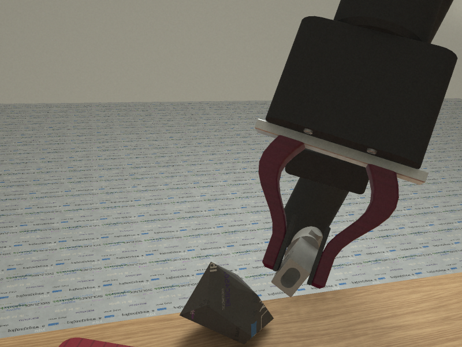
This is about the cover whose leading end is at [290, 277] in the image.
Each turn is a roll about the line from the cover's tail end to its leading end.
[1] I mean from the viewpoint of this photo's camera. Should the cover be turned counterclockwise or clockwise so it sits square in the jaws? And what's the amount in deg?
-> Counterclockwise, 18°
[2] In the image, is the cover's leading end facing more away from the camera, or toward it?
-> Toward
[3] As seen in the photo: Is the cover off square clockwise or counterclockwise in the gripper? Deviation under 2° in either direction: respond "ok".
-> Clockwise
